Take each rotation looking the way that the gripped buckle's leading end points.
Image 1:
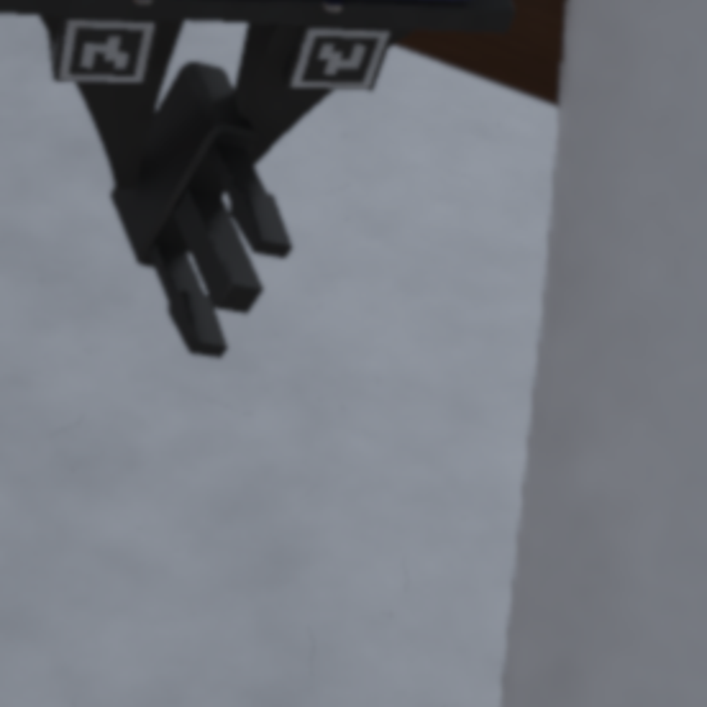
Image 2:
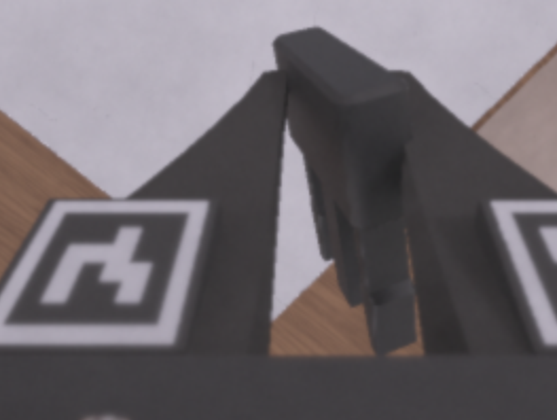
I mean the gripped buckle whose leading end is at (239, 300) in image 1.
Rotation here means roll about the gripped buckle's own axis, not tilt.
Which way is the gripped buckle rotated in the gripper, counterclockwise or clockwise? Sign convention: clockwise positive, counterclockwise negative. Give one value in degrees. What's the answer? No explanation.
-19

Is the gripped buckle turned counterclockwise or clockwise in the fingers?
Counterclockwise

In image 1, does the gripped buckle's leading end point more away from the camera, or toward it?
Toward
